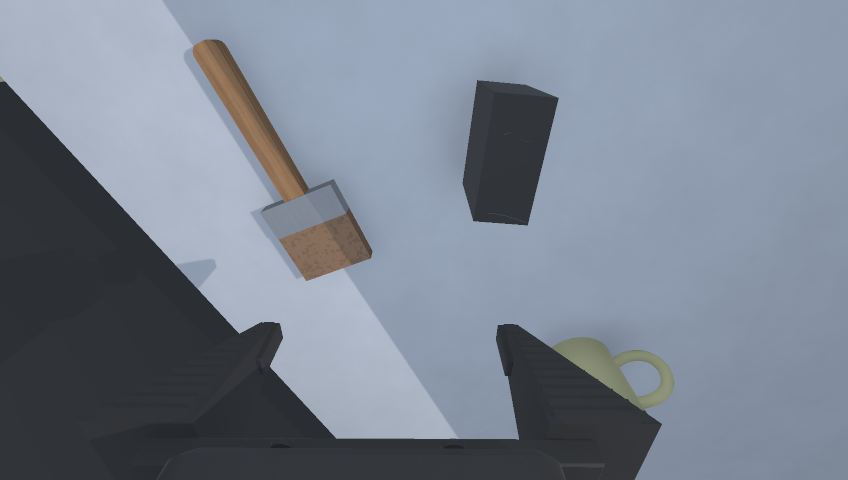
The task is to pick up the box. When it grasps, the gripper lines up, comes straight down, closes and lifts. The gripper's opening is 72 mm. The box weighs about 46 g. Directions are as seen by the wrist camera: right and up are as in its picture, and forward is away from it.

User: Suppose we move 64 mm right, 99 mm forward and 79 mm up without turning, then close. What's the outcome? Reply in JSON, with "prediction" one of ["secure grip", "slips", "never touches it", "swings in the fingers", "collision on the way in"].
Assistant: {"prediction": "secure grip"}

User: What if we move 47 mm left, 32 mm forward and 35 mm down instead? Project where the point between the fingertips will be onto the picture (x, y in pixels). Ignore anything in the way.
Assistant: (284, 393)
